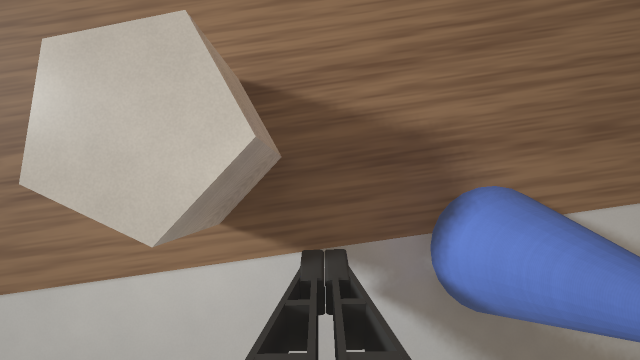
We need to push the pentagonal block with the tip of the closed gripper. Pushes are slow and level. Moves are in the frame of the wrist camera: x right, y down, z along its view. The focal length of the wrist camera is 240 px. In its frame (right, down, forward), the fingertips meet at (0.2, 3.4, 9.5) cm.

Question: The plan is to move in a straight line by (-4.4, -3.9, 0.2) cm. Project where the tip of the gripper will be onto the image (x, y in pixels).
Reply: (214, 167)

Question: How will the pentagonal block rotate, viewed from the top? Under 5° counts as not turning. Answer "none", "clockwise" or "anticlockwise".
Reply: none

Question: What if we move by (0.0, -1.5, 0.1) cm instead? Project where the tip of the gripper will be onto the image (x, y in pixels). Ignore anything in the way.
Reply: (324, 227)
